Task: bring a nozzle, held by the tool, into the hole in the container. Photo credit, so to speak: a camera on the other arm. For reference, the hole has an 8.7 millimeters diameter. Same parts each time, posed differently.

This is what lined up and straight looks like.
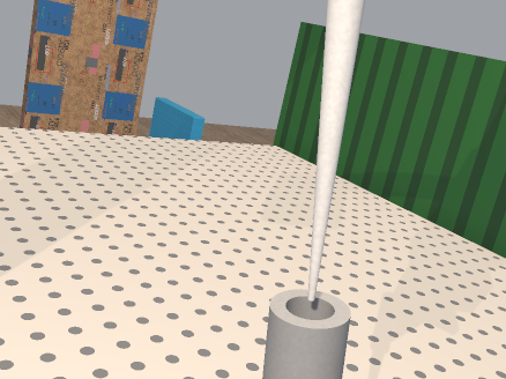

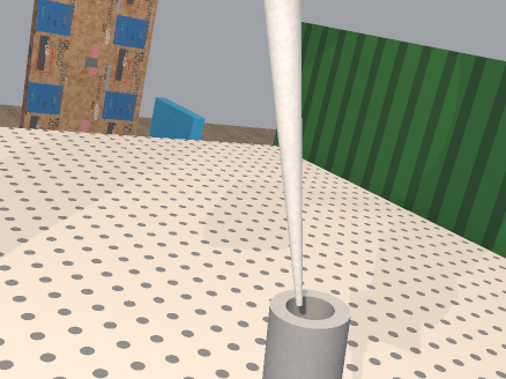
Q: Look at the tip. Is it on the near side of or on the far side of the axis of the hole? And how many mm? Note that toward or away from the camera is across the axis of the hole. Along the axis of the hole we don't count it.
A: far side, 0.2 mm
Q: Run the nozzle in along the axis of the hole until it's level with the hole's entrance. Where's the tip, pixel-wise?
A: (299, 305)
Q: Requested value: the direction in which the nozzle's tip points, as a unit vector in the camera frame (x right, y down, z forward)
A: [0.06, 0.97, 0.23]

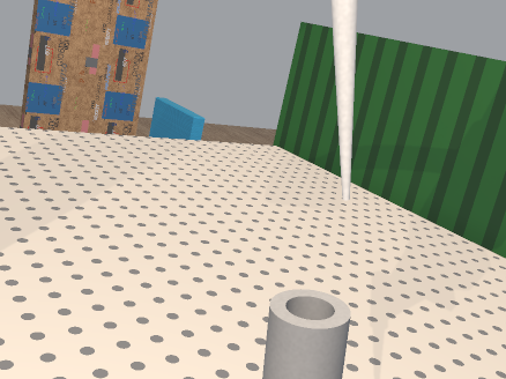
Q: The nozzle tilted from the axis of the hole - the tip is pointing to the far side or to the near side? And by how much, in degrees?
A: far side, 2 degrees
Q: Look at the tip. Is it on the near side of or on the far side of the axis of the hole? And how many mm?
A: near side, 0.7 mm
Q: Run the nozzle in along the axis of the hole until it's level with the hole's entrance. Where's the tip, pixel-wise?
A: (331, 312)
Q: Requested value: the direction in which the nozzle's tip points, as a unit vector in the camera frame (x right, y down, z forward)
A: [0.04, 0.97, 0.26]

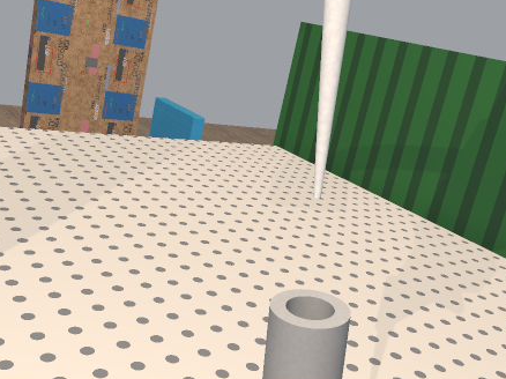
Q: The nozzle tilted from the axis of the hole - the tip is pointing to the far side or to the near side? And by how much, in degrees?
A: far side, 2 degrees
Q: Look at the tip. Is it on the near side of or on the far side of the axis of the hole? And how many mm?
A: near side, 6.3 mm
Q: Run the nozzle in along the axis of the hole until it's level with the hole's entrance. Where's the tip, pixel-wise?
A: (302, 324)
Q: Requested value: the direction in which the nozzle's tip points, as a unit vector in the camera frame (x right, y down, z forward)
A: [-0.08, 0.96, 0.28]

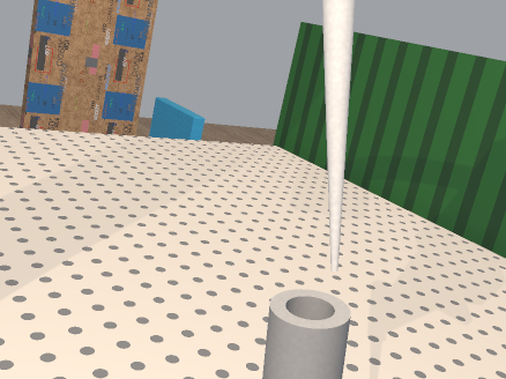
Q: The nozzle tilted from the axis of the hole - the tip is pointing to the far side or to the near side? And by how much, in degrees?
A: near side, 3 degrees
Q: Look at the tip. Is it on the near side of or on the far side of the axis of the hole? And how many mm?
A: near side, 0.4 mm
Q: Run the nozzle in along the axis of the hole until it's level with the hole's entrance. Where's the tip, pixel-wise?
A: (329, 311)
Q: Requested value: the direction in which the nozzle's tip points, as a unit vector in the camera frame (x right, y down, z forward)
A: [0.01, 0.98, 0.18]
